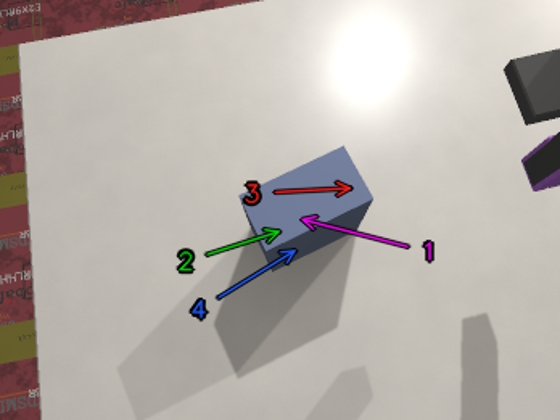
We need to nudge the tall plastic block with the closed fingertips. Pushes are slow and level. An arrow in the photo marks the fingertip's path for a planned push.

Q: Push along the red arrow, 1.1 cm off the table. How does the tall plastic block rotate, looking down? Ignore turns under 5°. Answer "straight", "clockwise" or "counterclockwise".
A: clockwise
